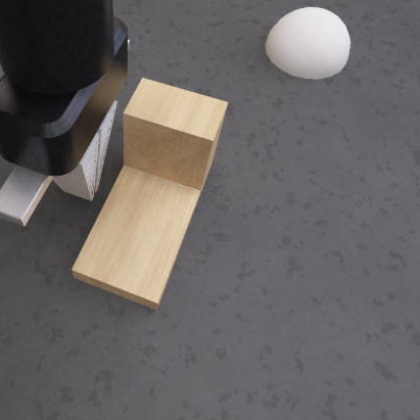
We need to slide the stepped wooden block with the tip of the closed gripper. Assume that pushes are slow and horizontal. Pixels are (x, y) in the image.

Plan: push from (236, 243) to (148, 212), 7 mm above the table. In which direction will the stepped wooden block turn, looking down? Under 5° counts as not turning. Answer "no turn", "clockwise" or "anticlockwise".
clockwise
